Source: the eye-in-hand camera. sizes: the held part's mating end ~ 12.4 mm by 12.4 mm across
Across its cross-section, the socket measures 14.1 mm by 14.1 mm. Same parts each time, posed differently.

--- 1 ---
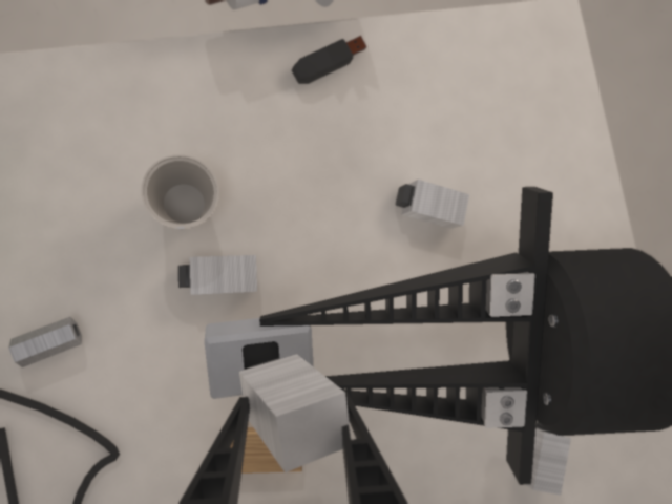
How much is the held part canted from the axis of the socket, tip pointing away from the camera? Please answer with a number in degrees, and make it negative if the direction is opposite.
5
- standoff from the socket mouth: 30.9 mm

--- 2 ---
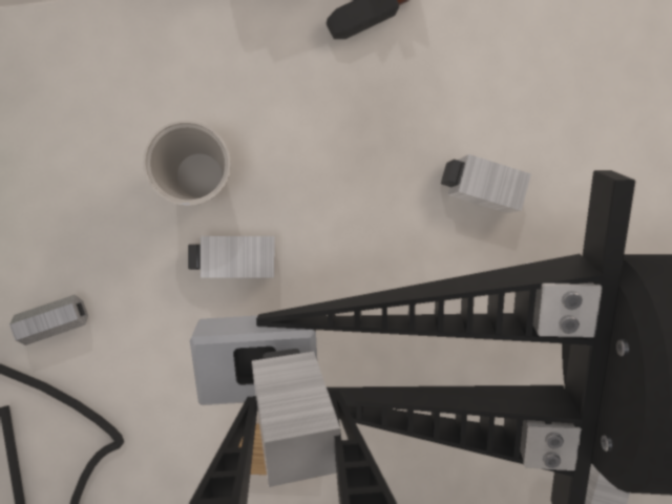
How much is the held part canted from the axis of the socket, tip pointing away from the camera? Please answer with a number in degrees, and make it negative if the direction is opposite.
-5
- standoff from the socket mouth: 1.7 mm
